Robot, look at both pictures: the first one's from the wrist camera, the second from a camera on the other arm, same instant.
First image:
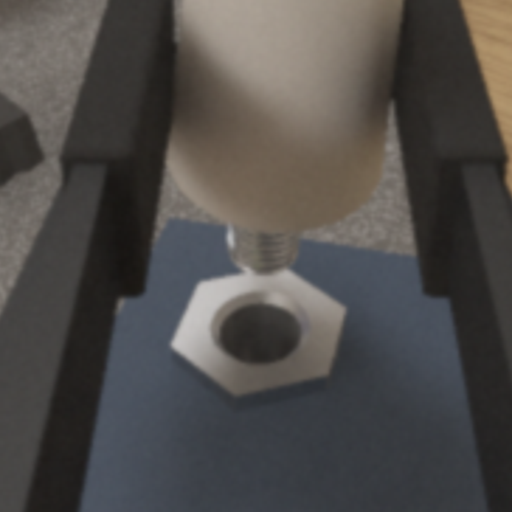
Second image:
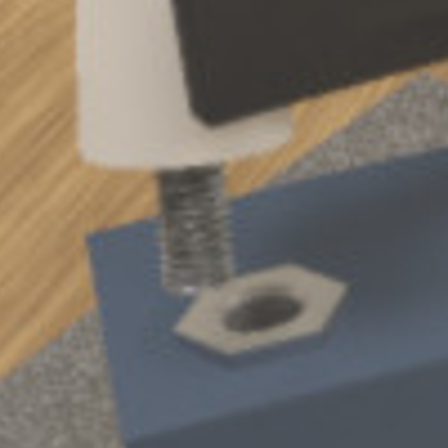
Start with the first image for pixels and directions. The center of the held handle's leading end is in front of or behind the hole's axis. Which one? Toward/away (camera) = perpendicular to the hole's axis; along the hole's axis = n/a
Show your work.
The first image: tip at [262, 249], hole at [260, 326]
The second image: tip at [199, 283], hole at [260, 307]
Let g be the gap along the axis, d the offset away from the first image's camera, and s the offset to the right in the first image
s ≈ 0.4 mm
In the first image it looks 10.2 mm out along the axis: 0.71 g + 0.7 d = 10.2
In the second image it looks 5.0 mm out along the axis: 0.89 g - 0.15 d + 0.43 s = 5.0
Solving: g = 6.7 mm, d = 7.7 mm
Answer: Behind

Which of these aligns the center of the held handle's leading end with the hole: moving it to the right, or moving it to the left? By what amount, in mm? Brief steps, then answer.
Tip at [262, 249], hole at [260, 326]
Gap along the axis ≈ 6.8 mm
Pushed straight in, it lands at [262, 286]
Its miss has a component of 2.9 px to the right
Scale that way ≈ 7.18 px/mm
Offset = 2.9 / 7.18 = 0.4 mm
Answer: Left, 0.4 mm

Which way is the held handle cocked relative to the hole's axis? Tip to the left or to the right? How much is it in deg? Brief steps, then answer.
Tip at [262, 249]
30 mm back along its center line: [282, 87]
If it were straight, that would be at [260, 64]
The difference has a component of 21.5 px to the right
At about 8.04 px/mm, that's 21.5 / 8.04 = 2.7 mm
Its rear end leans asin(2.7 / 30) = 5° that way, so its tip points to the left
Answer: Left, 5 degrees

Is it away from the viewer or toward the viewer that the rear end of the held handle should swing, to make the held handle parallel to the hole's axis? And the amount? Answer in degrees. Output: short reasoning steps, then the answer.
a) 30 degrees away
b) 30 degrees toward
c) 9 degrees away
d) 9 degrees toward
If it were straight, the held handle would be seen about 49° from end-on
It's seen about 40° from end-on
Its rear end leans 49 - 40 = 9° toward the viewer, so its tip points away from the viewer
Answer: c
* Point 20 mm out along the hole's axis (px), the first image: [258, 209]
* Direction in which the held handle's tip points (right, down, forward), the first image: [-0.09, 0.80, 0.59]
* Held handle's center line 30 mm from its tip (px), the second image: [180, 63]
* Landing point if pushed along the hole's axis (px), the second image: [209, 326]

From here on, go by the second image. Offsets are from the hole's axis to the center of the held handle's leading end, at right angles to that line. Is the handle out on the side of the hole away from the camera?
No

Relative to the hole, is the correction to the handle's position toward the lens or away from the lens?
Away from the lens
